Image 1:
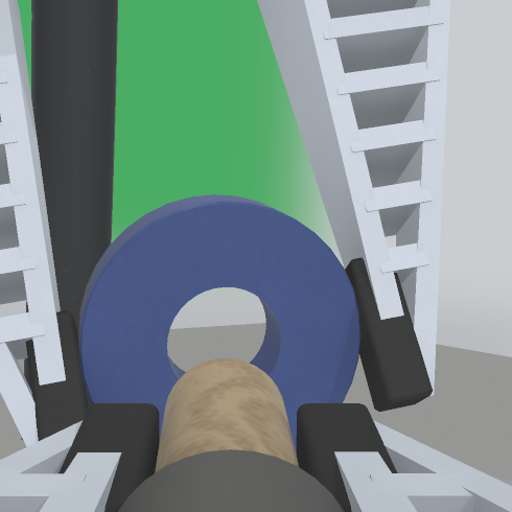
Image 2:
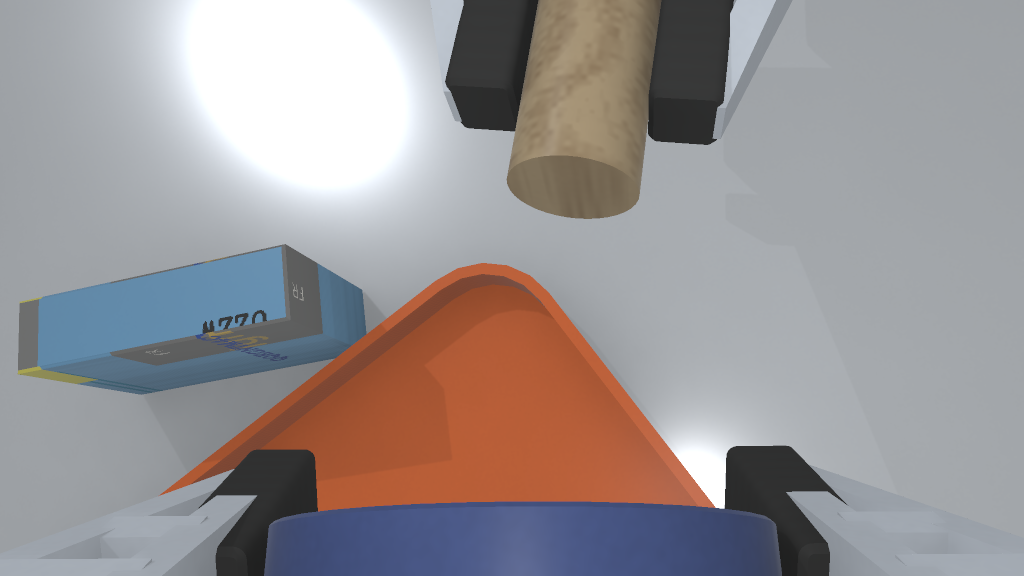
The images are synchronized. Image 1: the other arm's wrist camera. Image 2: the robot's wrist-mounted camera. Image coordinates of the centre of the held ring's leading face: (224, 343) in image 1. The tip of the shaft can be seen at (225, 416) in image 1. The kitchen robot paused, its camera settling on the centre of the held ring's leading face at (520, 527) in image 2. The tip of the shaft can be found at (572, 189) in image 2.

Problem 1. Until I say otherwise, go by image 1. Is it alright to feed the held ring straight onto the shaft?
Not yet. Swing the held ring's rear end 9° to the right, pivoting on its leading end. Then push it straight on.
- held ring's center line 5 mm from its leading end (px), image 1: (218, 333)
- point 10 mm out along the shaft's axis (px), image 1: (223, 382)
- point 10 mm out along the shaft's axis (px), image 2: (556, 296)
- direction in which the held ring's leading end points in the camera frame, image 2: [0.00, -0.93, 0.36]
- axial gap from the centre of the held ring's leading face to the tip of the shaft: 28.6 mm
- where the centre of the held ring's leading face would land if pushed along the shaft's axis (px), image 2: (569, 195)
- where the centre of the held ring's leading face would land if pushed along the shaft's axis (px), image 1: (228, 428)
